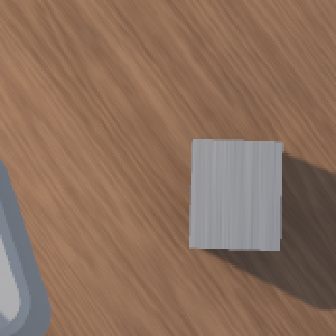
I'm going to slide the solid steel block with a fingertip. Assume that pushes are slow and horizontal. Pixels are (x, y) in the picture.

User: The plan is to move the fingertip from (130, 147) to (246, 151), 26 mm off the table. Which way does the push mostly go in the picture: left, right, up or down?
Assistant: right

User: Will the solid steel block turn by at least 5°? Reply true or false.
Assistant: true
